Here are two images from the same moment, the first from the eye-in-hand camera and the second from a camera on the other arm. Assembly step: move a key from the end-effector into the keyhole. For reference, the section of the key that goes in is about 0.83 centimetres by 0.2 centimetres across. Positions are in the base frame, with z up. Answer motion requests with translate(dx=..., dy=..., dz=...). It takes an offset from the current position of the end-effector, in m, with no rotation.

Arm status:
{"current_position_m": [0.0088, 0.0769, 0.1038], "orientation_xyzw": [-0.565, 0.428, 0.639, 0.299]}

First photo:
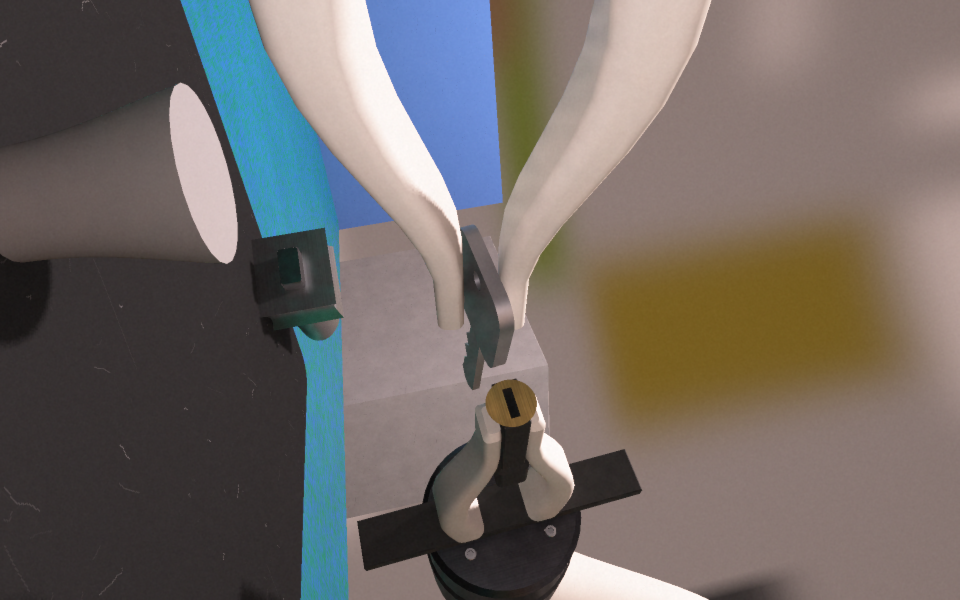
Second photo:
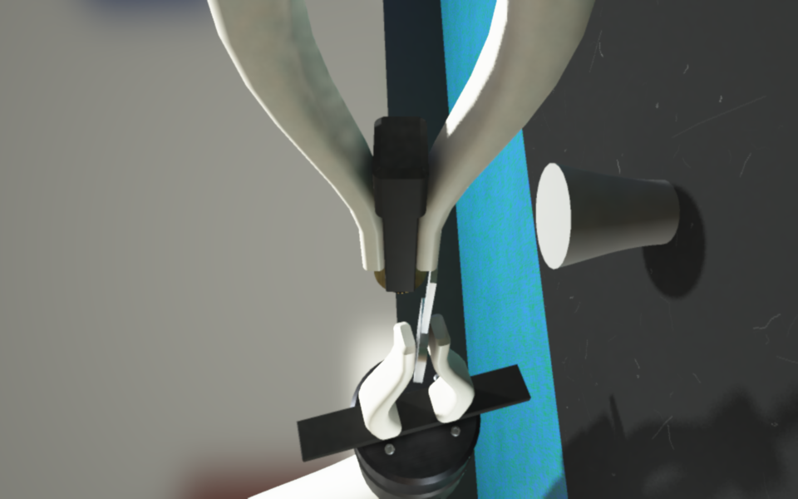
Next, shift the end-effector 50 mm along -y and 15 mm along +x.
translate(dx=0.0150, dy=-0.0500, dz=0.0000)
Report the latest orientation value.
[-0.565, 0.428, 0.639, 0.299]
